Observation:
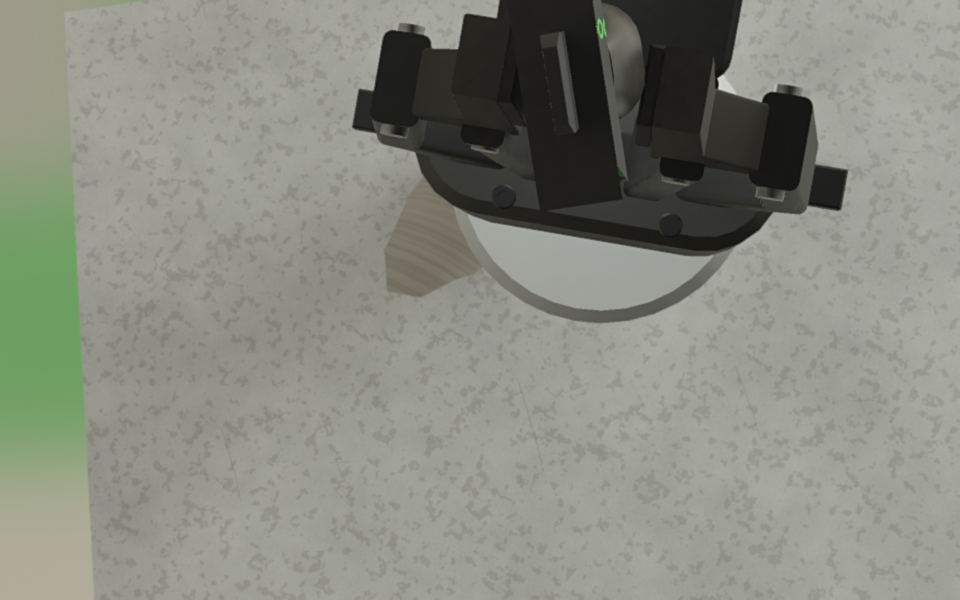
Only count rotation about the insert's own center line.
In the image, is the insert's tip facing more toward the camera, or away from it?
Toward

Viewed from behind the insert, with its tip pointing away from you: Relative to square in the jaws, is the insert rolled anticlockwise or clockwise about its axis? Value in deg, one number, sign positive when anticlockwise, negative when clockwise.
-18

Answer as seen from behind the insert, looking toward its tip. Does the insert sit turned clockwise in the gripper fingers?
Yes

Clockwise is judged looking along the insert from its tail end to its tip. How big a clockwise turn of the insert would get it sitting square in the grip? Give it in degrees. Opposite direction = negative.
-18

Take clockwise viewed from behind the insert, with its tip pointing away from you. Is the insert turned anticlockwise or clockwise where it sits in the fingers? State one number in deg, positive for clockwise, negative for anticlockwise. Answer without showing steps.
18
